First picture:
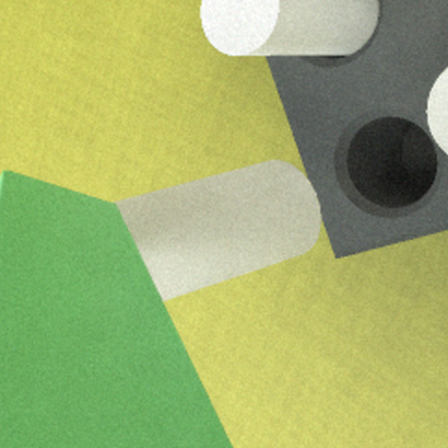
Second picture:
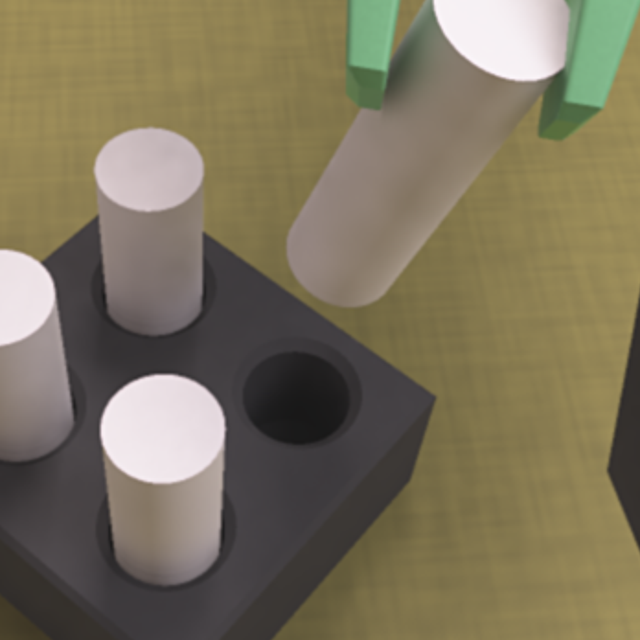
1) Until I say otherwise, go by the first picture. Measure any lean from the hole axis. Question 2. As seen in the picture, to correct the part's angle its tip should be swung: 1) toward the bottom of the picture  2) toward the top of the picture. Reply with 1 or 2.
1
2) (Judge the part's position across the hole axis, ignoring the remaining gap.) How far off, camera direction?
1.1 mm too far from the camera.
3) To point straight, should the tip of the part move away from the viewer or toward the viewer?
away
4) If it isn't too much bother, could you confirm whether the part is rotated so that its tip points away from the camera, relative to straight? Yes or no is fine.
No
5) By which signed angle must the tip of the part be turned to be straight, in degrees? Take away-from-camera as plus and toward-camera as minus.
+14°
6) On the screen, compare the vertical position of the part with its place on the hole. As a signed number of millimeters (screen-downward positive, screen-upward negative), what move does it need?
-4.7 mm
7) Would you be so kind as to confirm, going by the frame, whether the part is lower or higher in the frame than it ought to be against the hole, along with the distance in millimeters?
Lower, 4.7 mm
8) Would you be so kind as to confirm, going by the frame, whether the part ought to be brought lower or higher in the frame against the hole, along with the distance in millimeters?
Higher, 4.7 mm
